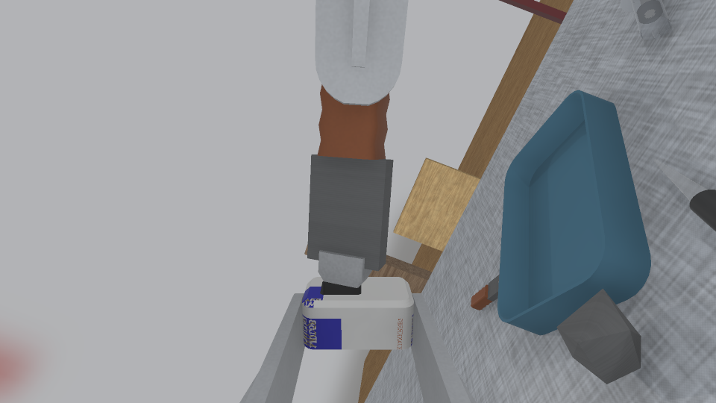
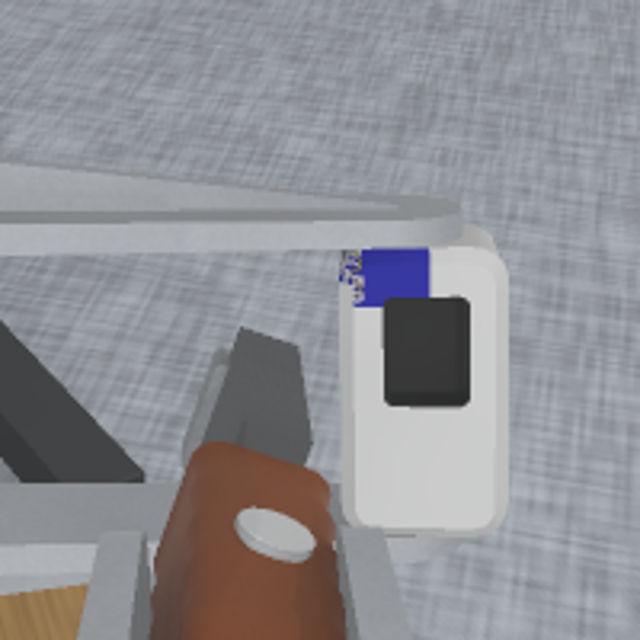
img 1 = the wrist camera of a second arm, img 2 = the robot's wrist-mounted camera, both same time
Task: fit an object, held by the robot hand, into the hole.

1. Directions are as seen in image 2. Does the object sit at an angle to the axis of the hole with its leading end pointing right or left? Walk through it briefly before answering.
Leading end at [238, 402]
50 mm back along its center line: [243, 611]
If it were straight, that would be at [193, 578]
The difference has a component of 50.7 px right
At about 11.8 px/mm, that's 50.7 / 11.8 = 4.3 mm
Its tail end leans asin(4.3 / 50) = 5° that way, so its leading end points left
So: left
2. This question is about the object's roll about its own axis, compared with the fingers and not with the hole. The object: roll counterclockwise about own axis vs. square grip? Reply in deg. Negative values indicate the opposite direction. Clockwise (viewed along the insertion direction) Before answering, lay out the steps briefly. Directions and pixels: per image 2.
Across its leading end, its midline runs from [207, 391] to [270, 412]
Square in the fingers, that would run from [205, 402] to [271, 401]
So it's rolled about 20° clockwise
So: -20
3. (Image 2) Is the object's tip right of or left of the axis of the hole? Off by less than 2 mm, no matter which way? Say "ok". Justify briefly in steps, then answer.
Leading end at [238, 402], hole at [426, 352]
Gap along the axis ≈ 13.7 mm
Pushed straight in, it lands at [246, 369]
Its miss has a component of 179.0 px left
Scale that way ≈ 8.09 px/mm
Offset = 179.0 / 8.09 = 22.1 mm
So: left
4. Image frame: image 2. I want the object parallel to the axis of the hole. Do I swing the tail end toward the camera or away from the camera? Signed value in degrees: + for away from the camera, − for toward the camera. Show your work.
If it were straight, the object would be seen about 18° from end-on
It's seen about 21° from end-on
Its tail end leans 21 - 18 = 3° away from the camera, so its leading end points toward the camera
So: -3
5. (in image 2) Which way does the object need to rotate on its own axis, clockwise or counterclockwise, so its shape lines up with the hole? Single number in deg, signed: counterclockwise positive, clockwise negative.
20
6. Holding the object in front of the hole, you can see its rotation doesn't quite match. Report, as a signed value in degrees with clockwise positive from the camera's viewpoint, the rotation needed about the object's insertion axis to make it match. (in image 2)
-20 degrees
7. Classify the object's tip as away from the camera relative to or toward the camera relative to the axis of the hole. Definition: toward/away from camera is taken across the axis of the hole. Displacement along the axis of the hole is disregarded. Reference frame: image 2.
away
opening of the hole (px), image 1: [341, 287]
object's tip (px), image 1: [345, 279]
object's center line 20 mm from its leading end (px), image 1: [349, 210]
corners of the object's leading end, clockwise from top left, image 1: [322, 281], [333, 272], [367, 278], [357, 288]
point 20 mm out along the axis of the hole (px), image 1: [340, 232]
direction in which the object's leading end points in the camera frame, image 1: [-0.06, 0.99, 0.16]
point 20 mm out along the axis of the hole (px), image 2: [434, 400]
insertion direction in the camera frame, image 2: [0.08, -0.15, 0.99]
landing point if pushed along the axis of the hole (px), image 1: [345, 323]
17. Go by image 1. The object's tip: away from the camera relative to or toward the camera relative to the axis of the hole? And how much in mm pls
22.4 mm toward
